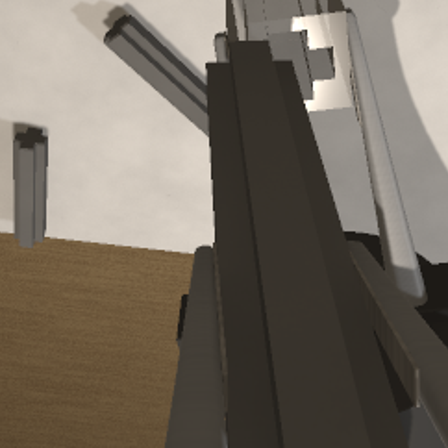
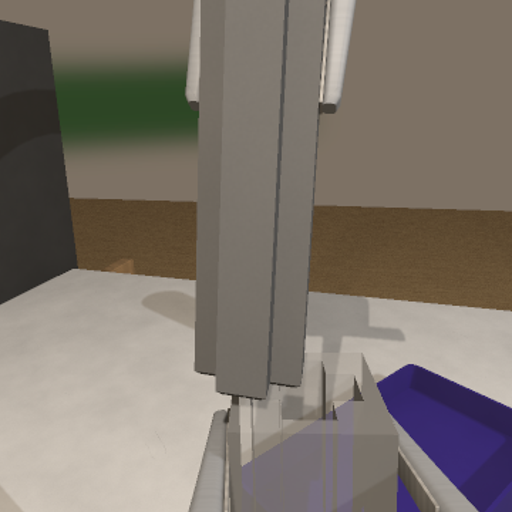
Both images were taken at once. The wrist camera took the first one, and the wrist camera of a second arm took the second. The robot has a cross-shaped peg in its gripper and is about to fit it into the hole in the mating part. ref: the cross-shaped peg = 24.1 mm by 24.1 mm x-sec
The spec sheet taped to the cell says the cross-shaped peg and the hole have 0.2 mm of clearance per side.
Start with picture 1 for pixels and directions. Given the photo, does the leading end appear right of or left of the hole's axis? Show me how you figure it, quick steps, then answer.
Leading end at (248, 74), hole at (291, 67)
Gap along the axis ≈ 2.9 mm
Pushed straight in, it lands at (247, 68)
Its miss has a component of 43.3 px left
Scale that way ≈ 3.47 px/mm
Offset = 43.3 / 3.47 = 12.5 mm
Answer: left
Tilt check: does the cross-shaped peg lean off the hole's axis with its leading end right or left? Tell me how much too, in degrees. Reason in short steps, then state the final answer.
Leading end at (248, 74)
50 mm back along its center line: (271, 209)
If it were straight, that would be at (255, 211)
The difference has a component of 15.8 px right
At about 4.76 px/mm, that's 15.8 / 4.76 = 3.3 mm
Its back end leans asin(3.3 / 50) = 4° that way, so its leading end points left
Answer: left, 4 degrees
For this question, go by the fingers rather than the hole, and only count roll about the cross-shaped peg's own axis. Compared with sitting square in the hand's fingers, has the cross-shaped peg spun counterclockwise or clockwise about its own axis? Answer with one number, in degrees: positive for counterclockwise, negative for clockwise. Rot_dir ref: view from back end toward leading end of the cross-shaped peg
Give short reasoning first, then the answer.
Across its leading end, its midline runs from (210, 75) to (285, 73)
Square in the fingers, that would run from (210, 75) to (285, 73)
So it's rolled about 0°
Answer: 0
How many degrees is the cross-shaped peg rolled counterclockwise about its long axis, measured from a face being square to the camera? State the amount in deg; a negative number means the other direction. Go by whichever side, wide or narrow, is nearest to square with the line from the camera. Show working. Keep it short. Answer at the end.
Across its leading end, its midline runs from (210, 75) to (285, 73)
Square to the camera, that would run from (210, 80) to (285, 68)
So it's rolled about 9° clockwise
Answer: -9
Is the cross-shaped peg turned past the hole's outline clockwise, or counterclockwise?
clockwise
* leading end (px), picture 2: (250, 371)
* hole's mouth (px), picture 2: (304, 386)
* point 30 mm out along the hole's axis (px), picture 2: (303, 260)
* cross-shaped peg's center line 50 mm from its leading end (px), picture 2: (259, 157)
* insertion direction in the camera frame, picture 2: [0.04, 0.98, 0.17]
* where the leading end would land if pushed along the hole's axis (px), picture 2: (250, 382)
